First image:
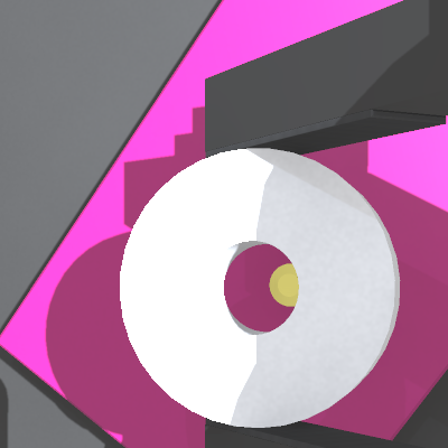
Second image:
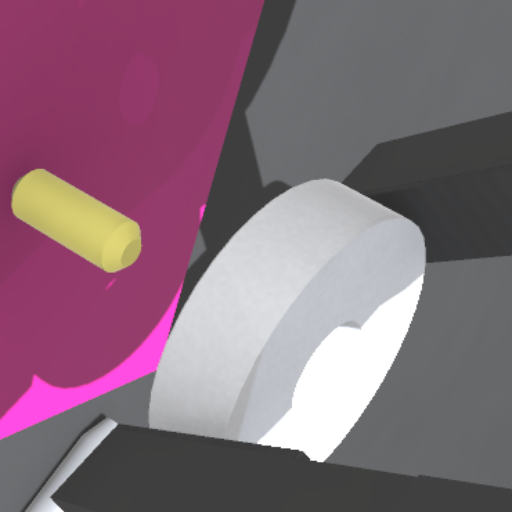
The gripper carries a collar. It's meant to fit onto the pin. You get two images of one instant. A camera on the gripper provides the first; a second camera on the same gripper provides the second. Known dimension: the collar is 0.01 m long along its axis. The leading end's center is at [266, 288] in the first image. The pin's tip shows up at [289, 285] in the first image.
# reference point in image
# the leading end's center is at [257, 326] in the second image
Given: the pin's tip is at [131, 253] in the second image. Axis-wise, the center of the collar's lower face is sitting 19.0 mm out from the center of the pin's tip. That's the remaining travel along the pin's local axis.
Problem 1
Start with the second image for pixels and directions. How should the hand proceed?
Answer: It's lined up and straight, so slide it straight on.
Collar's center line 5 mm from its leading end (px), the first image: [259, 288]
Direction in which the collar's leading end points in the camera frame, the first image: [0.29, 0.00, 0.96]
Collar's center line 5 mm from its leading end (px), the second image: [292, 348]
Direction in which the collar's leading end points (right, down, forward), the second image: [-0.74, -0.49, 0.46]
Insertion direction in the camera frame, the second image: [-0.76, -0.47, 0.45]
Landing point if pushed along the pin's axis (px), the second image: [131, 252]
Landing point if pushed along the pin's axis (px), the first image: [289, 285]
